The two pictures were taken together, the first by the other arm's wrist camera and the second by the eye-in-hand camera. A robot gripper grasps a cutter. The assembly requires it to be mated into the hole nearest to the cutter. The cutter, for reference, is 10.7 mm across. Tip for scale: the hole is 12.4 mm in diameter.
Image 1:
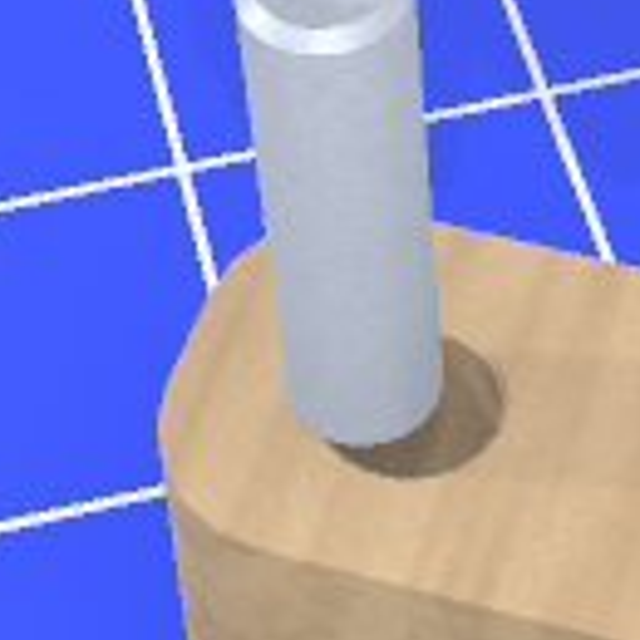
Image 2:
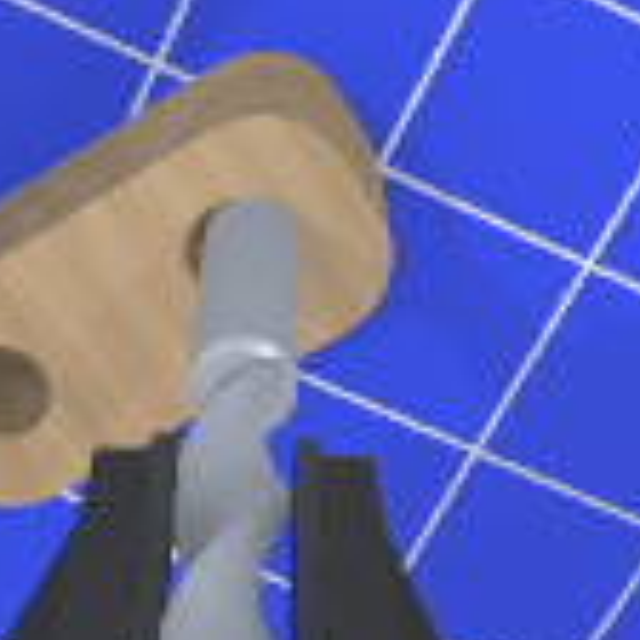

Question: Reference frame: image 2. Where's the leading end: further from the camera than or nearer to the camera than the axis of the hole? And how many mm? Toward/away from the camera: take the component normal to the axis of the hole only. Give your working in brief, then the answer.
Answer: Image 2: leading end at [250, 238], hole at [239, 252]
Image 1: leading end at [365, 389], hole at [410, 398]
Let g be the gap along the axis, d the offset away from image 2's camera, and s the offset to the right in image 2
s ≈ 1.3 mm
In image 2 it looks -1.8 mm out along the axis: 0.39 g + 0.92 d - 0.01 s = -1.8
In image 1 it looks 0.8 mm out along the axis: 0.6 g + 0.45 d + 0.66 s = 0.8
Solving: g = 2.0 mm, d = -2.8 mm
=> 2.8 mm nearer
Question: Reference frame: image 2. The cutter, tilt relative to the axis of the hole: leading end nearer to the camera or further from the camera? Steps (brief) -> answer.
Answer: Leading end at [250, 238]
50 mm back along its center line: [238, 437]
If it were straight, that would be at [242, 453]
The difference has a component of 15.4 px nearer to the camera
At about 9.73 px/mm, that's 15.4 / 9.73 = 1.6 mm
Its back end leans asin(1.6 / 50) = 2° that way, so its leading end points further from the camera
=> further
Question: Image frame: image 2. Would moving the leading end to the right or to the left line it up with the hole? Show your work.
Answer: Leading end at [250, 238], hole at [239, 252]
Gap along the axis ≈ 2.0 mm
Pushed straight in, it lands at [251, 231]
Its miss has a component of 10.7 px to the right
Scale that way ≈ 8.48 px/mm
Offset = 10.7 / 8.48 = 1.3 mm
=> left
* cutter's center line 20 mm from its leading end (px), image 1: [346, 202]
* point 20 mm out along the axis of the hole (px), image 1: [401, 208]
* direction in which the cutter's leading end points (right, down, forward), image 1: [0.04, 0.71, 0.71]
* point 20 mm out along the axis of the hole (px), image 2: [235, 326]
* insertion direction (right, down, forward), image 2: [-0.01, -0.45, 0.90]
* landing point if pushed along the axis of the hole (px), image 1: [367, 407]
